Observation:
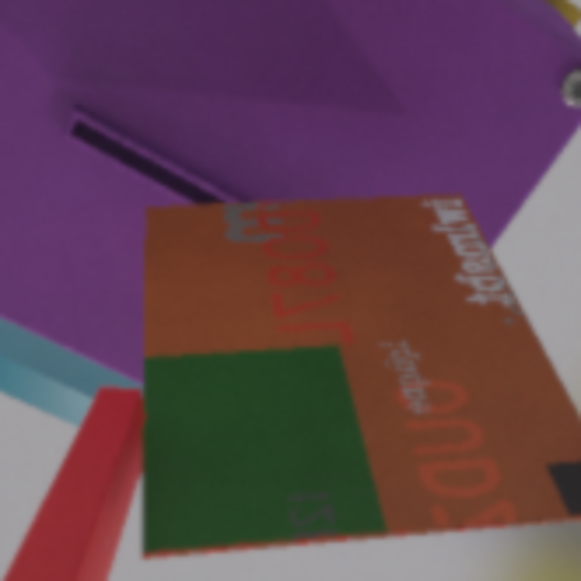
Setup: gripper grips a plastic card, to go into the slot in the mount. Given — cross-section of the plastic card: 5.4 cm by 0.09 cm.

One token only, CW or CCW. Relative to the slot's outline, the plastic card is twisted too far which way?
CCW
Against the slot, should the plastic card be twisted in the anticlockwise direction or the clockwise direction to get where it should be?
clockwise
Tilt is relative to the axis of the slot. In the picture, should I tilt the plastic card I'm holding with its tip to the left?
No
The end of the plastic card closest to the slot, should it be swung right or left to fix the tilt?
It should be swung right.
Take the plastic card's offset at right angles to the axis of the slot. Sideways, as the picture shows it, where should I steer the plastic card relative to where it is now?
Further left
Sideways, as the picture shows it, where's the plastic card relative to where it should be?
Too far right
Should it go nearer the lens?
No
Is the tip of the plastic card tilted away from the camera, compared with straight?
No
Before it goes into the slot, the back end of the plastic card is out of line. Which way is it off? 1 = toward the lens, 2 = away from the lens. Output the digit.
2
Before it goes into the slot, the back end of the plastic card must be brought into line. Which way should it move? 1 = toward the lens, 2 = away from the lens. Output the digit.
1
